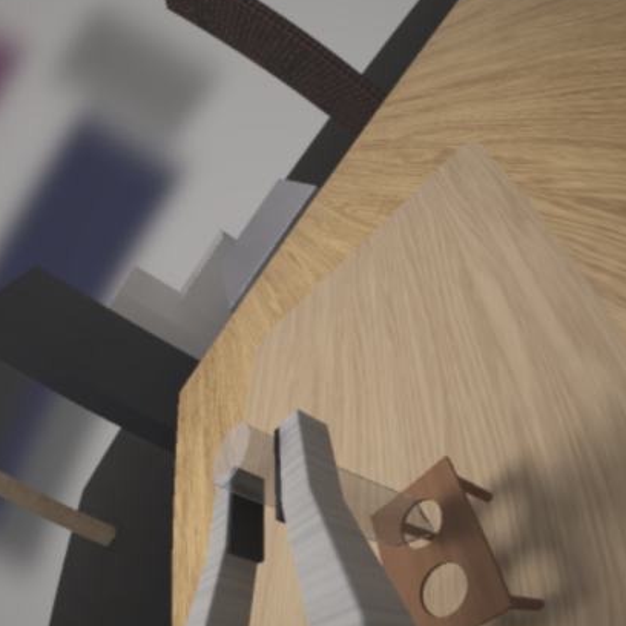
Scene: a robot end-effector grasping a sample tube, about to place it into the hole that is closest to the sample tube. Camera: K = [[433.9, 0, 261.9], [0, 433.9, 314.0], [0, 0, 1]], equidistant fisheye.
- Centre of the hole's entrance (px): (420, 523)
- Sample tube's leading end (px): (428, 530)
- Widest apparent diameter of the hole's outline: 52 px
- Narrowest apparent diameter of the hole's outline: 38 px
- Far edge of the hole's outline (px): (402, 517)
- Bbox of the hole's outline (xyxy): [400, 498, 441, 548]
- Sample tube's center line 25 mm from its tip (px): (384, 515)
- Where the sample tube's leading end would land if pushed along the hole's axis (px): (429, 531)
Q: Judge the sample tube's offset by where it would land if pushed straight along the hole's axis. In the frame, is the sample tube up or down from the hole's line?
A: It's down from the line in the frame.
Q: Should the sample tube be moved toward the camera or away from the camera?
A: away from the camera
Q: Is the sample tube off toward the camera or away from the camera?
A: toward the camera
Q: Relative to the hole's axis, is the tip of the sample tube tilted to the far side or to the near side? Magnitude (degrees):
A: 0 degrees
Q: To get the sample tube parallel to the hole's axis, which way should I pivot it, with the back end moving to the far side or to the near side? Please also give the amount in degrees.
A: 0 degrees
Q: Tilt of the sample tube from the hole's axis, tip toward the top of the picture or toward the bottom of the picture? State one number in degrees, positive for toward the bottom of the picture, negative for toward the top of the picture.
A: 0
